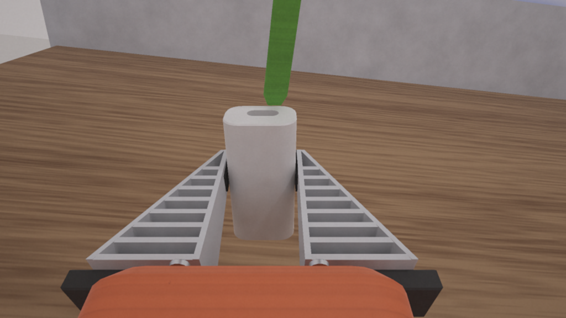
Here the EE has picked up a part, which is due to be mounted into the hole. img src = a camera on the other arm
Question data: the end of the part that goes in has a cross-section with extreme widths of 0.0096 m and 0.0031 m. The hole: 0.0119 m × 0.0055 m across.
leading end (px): [274, 104]
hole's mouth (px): [262, 113]
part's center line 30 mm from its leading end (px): [284, 23]
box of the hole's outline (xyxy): [246, 110, 278, 115]
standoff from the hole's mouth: 0 mm
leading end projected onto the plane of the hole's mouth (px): [274, 105]
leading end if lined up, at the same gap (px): [262, 111]
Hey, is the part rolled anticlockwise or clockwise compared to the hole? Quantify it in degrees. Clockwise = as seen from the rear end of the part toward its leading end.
anticlockwise, 18°
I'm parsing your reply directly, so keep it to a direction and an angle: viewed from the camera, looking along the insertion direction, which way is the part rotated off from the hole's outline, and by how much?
counterclockwise 18°
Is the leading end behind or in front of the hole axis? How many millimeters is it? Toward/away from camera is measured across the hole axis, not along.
behind, 7 mm
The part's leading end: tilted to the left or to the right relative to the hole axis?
left
